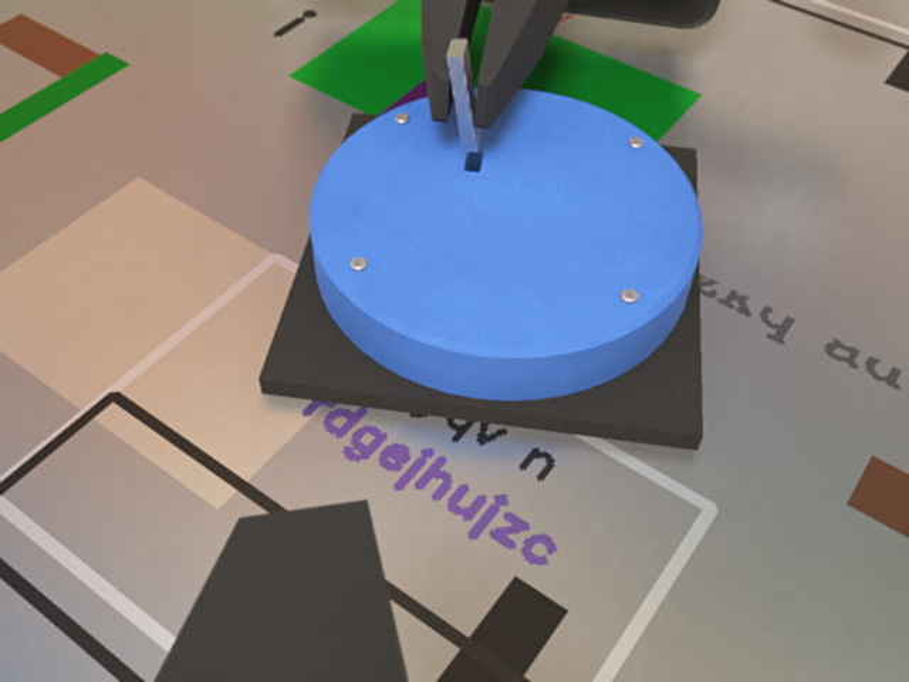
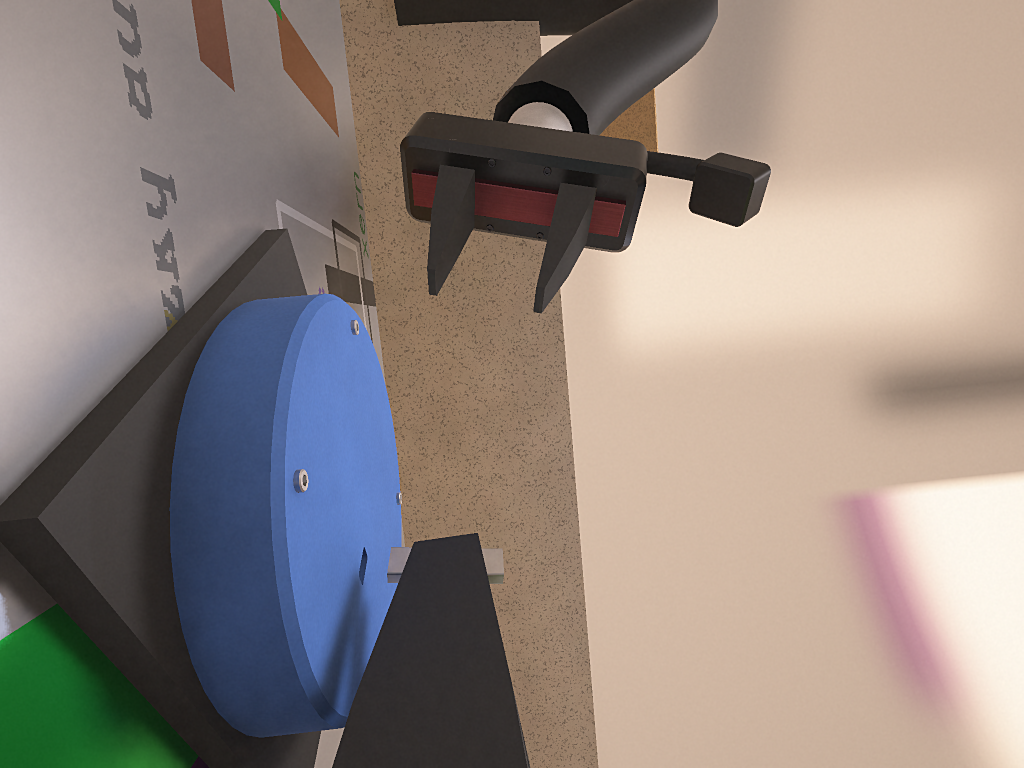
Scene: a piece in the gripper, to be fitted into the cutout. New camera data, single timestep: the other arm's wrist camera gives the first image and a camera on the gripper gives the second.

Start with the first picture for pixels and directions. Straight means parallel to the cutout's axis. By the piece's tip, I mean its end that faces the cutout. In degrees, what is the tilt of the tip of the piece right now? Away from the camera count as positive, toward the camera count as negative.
-2°
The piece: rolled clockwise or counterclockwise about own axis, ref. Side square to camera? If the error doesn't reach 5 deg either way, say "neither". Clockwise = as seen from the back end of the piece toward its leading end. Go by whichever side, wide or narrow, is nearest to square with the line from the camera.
clockwise
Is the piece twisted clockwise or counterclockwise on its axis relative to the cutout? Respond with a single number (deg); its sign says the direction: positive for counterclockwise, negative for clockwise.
0
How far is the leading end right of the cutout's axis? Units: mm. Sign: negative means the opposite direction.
-0.8
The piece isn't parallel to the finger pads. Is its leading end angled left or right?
right
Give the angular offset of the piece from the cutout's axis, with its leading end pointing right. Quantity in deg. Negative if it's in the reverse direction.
9
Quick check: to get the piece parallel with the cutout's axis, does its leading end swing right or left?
left
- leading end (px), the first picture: [471, 142]
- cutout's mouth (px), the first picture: [473, 161]
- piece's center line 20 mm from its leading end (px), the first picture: [462, 81]
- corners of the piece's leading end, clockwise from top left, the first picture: [466, 133], [481, 133], [477, 152], [462, 152]
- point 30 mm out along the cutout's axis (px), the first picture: [477, 72]
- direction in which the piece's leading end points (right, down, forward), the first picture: [0.14, 0.67, 0.73]
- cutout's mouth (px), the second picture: [363, 565]
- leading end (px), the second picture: [389, 564]
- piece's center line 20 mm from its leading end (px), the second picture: [465, 565]
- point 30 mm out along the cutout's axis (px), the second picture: [477, 553]
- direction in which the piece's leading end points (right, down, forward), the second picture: [-0.99, -0.05, -0.11]
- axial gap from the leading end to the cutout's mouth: 6.7 mm
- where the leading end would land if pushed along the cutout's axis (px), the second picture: [364, 567]
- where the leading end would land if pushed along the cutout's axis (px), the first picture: [471, 161]
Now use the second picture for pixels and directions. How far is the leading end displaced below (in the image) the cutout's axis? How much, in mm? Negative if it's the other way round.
0.4
